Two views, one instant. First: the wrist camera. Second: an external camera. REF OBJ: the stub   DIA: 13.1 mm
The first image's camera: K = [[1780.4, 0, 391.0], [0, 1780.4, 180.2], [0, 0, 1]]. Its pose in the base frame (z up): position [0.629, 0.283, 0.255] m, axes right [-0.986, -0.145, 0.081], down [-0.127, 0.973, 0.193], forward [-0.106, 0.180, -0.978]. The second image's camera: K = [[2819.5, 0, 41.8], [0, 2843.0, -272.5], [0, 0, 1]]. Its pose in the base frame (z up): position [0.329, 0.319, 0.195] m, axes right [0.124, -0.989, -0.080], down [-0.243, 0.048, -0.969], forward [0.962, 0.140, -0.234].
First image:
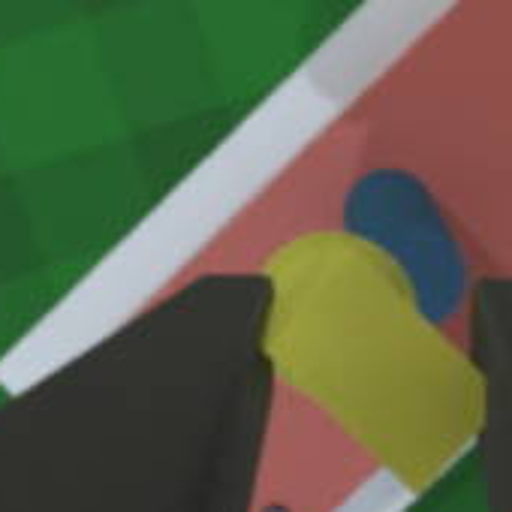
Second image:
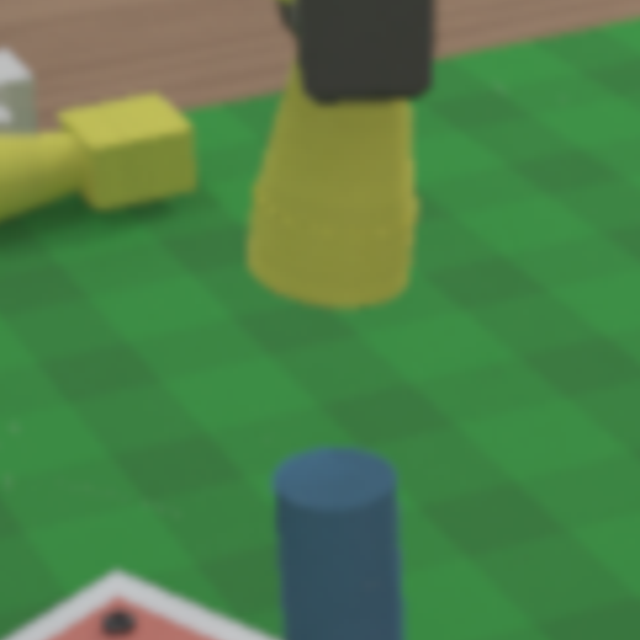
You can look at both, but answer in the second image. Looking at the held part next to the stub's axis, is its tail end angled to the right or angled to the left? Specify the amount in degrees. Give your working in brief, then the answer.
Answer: Leading end at x=327, y=269
10 mm back along its center line: x=336, y=184
If it were straight, that would be at x=321, y=183
The difference has a component of 14.7 px to the right
At about 9.33 px/mm, that's 14.7 / 9.33 = 1.6 mm
Its tail end leans asin(1.6 / 10) = 9° that way, so its leading end points to the left
Final answer: Right, 9°

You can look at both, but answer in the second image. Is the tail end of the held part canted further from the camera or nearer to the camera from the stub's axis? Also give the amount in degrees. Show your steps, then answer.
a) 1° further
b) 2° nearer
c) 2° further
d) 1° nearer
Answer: If it were straight, the held part would be seen about 65° from end-on
It's seen about 64° from end-on
Its tail end leans 65 - 64 = 1° nearer to the camera, so its leading end points further from the camera
Final answer: d

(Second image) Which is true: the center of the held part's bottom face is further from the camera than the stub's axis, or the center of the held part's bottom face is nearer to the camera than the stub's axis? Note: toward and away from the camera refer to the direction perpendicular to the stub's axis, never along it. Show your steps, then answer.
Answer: The second image: leading end at x=327, y=269, stub at x=334, y=477
The first image: leading end at x=329, y=308, stub at x=413, y=279
Let g be the gap along the axis, d the offset away from the second image's camera, and s the offset to the right in the second image
s ≈ 0.5 mm
In the second image it looks 21.7 mm out along the axis: 0.88 g + 0.48 d = 21.7
In the first image it looks -9.9 mm across the axis (right is positive): -0.9 d + 0.43 s = -9.9
Solving: g = 18.5 mm, d = 11.2 mm
Final answer: Further

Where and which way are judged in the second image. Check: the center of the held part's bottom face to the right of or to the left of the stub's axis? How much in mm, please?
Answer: Right, 0.5 mm
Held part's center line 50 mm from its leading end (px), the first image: x=386, y=374
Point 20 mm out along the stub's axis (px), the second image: x=323, y=302
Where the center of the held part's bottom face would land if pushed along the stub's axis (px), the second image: x=336, y=426
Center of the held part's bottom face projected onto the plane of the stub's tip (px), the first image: x=322, y=268

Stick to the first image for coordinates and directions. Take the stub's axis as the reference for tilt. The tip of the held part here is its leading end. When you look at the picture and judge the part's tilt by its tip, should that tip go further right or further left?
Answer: The tip should go further right.

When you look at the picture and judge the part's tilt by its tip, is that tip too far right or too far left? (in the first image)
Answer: The tip is too far left.

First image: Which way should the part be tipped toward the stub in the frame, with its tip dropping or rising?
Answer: rising

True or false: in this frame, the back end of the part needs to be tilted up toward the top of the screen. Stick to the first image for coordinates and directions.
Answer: False
